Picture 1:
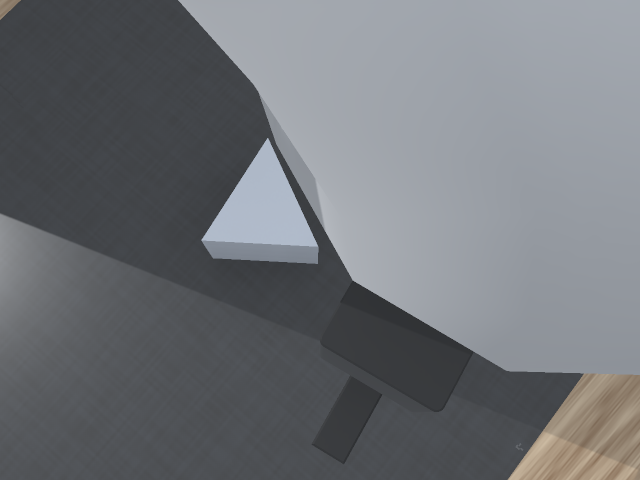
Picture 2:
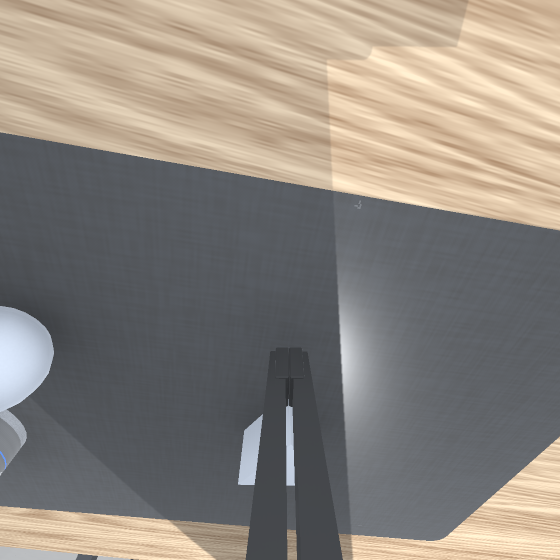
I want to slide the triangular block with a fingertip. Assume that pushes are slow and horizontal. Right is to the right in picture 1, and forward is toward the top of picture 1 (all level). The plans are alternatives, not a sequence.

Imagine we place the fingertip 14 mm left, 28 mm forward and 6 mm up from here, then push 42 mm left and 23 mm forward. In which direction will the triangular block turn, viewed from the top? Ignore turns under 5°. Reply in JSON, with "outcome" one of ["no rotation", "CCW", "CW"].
{"outcome": "CCW"}

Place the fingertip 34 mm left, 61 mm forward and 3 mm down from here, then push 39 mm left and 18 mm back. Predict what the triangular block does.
It slides, and turns counterclockwise by about 70° (seen from above).

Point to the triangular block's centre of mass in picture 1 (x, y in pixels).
[265, 218]

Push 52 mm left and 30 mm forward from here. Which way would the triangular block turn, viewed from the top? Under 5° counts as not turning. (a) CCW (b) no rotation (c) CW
c

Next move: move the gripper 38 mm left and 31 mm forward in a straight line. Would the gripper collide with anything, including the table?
Yes
